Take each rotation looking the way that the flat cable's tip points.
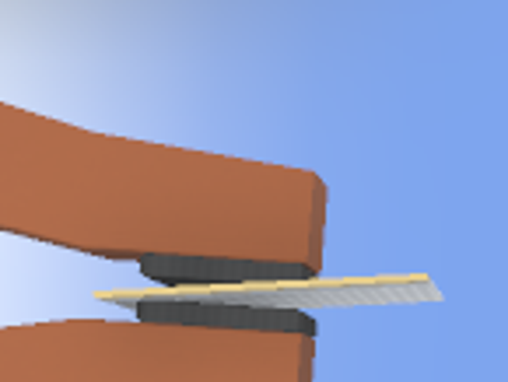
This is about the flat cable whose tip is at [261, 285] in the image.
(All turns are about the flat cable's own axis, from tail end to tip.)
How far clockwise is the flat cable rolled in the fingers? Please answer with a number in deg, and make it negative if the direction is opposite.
+7
